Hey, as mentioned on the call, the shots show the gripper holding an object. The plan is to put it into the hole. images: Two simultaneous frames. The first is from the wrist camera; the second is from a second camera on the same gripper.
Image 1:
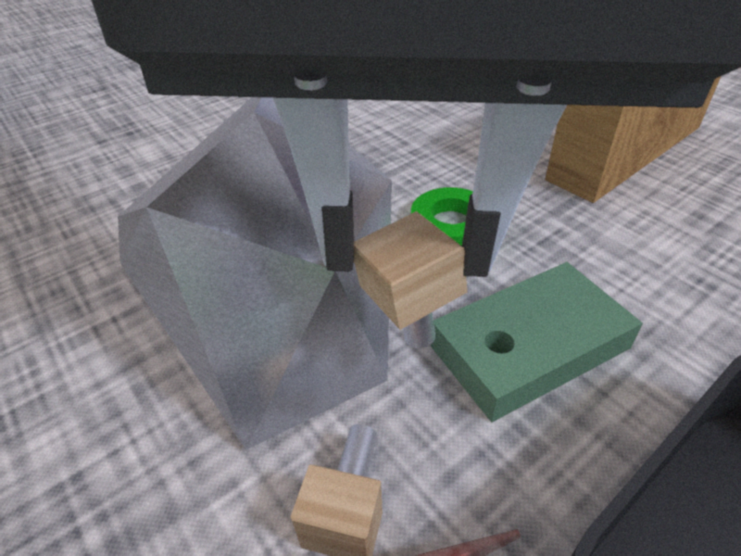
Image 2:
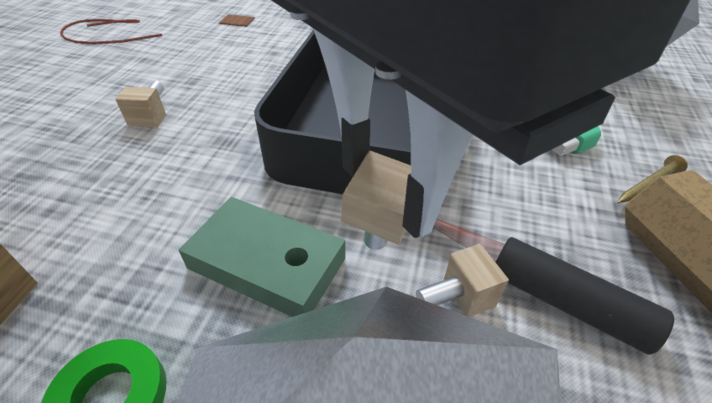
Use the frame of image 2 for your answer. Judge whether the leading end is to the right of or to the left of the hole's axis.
Right
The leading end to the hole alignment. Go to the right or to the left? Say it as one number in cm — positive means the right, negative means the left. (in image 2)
-3.05
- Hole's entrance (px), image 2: [296, 256]
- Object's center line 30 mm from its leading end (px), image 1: [405, 251]
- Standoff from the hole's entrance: 2.55 cm
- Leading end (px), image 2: [375, 239]
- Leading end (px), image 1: [420, 336]
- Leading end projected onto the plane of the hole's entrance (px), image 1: [417, 390]
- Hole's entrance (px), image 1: [499, 342]
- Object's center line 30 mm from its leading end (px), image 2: [386, 186]
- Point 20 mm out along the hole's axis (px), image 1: [508, 299]
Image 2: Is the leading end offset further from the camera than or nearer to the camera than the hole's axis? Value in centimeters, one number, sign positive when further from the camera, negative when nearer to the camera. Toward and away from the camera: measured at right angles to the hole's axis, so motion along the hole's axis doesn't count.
-1.40
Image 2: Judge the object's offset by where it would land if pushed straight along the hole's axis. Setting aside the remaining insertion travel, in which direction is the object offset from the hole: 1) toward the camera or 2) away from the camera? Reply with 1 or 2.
1
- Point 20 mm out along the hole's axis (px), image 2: [291, 224]
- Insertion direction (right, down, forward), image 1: [0.04, 0.72, 0.69]
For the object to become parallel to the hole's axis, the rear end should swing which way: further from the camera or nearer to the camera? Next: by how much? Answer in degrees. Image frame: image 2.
Further, 8 degrees
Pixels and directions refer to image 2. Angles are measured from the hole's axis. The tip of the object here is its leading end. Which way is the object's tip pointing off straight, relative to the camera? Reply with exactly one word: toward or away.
away
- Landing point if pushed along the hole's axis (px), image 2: [372, 280]
